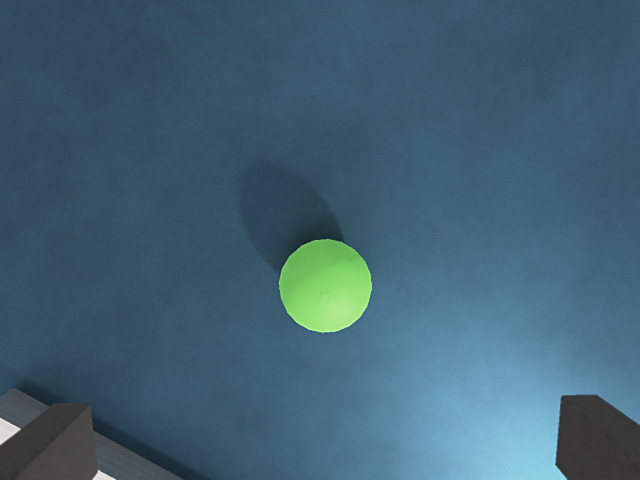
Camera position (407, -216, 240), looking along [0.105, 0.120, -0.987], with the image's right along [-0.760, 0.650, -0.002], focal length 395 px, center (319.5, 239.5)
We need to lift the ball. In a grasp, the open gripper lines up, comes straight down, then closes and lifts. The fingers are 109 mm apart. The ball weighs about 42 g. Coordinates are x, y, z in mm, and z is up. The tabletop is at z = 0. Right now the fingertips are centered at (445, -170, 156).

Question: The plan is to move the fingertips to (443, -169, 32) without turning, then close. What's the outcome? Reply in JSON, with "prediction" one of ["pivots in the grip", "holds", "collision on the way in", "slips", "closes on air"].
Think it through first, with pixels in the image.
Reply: Open fingertips: (225, 288) and (424, 284)
Their height above the table: 32 mm
Way in: clear.
The fingers overlap it by 20 mm from their tips.
Width at the pads: 49 mm
Once gripped, the pads press on it about 10° from head-on.
Weight: about 42 g
Center of mass: (325, 285), 1 mm horizontally from the middle of where it's gripped
The pads can hold that.
Answer: {"prediction": "holds"}

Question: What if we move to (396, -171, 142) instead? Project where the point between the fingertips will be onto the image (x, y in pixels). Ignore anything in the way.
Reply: (465, 282)

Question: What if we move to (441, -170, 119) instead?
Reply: (333, 354)
